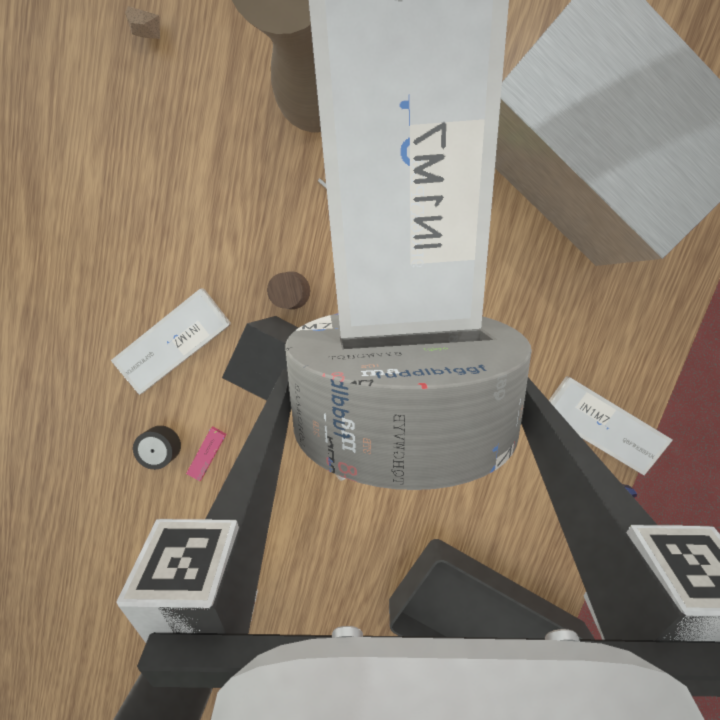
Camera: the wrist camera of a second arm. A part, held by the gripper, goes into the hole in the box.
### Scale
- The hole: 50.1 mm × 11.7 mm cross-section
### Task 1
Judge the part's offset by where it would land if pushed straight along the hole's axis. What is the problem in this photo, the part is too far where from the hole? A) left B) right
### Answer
A
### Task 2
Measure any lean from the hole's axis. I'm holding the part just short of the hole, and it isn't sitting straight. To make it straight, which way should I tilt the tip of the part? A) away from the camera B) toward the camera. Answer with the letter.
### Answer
B
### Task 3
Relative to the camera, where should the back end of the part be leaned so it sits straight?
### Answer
Away from the camera
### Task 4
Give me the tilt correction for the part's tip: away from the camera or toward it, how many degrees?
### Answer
Toward the camera, 6°
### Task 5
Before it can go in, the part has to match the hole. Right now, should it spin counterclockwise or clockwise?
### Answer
counterclockwise
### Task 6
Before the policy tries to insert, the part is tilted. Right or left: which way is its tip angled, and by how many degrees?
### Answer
Right, 2 degrees
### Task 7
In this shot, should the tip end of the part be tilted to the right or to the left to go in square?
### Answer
It should be tilted to the left.
